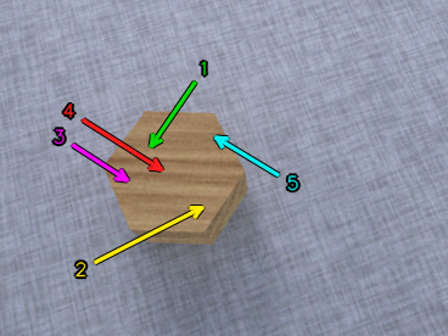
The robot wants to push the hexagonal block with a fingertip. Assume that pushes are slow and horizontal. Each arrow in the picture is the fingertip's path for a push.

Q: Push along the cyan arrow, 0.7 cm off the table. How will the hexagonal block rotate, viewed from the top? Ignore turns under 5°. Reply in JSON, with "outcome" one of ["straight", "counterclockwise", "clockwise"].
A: {"outcome": "counterclockwise"}
